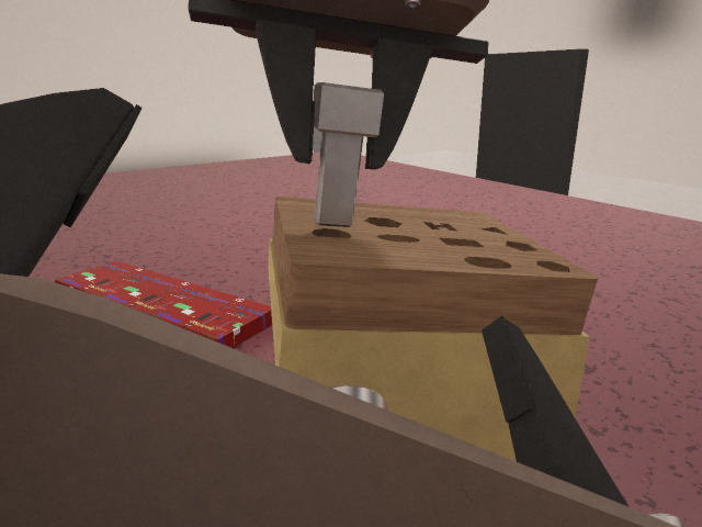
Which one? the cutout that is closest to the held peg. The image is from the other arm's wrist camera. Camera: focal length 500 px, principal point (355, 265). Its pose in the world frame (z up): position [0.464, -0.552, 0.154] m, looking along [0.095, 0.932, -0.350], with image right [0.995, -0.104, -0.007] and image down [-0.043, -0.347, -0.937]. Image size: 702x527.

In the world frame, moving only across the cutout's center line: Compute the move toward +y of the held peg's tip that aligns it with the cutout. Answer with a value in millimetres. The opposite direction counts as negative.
0.0
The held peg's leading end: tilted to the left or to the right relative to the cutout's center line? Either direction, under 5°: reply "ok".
ok
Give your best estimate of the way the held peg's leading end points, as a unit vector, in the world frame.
[-0.13, -0.01, -0.99]
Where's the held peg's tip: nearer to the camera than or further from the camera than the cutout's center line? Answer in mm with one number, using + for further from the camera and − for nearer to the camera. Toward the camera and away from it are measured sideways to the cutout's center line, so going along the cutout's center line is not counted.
0.0
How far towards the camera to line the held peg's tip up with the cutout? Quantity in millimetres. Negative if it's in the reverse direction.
0.0
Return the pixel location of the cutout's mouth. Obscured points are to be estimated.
(331, 234)
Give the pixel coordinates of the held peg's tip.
(333, 224)
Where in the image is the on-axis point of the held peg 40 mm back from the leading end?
(345, 112)
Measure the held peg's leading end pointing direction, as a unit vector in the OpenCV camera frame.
[-0.12, 0.94, 0.32]
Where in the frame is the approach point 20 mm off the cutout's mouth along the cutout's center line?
(337, 181)
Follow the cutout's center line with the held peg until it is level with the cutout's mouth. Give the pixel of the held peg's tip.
(332, 234)
